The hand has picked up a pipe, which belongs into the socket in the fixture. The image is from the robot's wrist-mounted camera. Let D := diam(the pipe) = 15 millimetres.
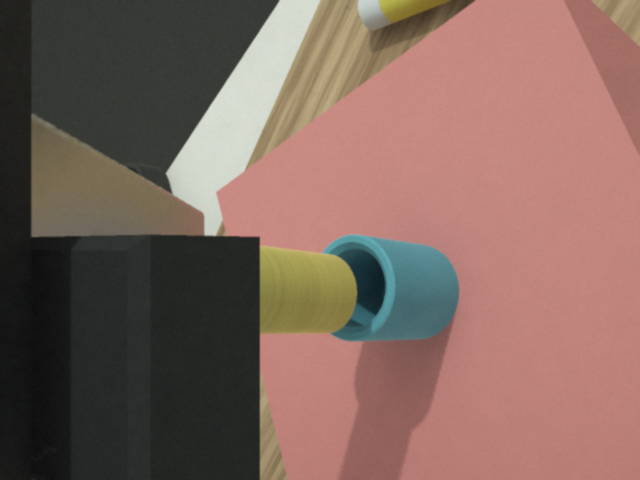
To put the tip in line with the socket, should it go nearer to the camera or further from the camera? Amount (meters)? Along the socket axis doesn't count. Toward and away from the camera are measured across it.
0.0000 m
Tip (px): (325, 293)
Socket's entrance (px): (349, 287)
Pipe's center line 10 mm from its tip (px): (289, 291)
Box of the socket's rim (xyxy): [319, 248, 382, 327]
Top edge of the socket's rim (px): (351, 248)
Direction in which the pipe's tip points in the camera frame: [0.66, 0.09, 0.75]
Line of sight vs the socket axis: 38°
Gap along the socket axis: 0.0073 m
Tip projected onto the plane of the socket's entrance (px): (349, 294)
